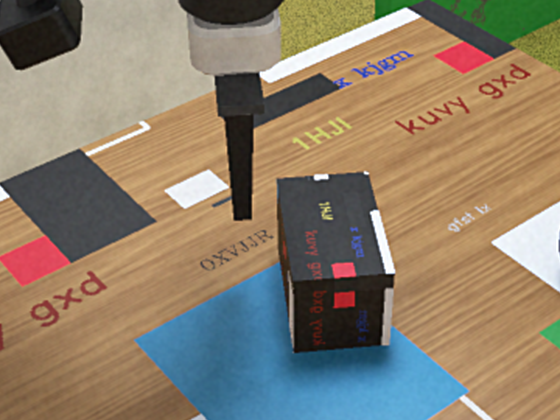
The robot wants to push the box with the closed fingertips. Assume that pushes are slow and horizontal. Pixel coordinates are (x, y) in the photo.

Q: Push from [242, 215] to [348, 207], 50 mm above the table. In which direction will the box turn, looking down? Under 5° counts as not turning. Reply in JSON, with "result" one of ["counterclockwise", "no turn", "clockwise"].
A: {"result": "clockwise"}
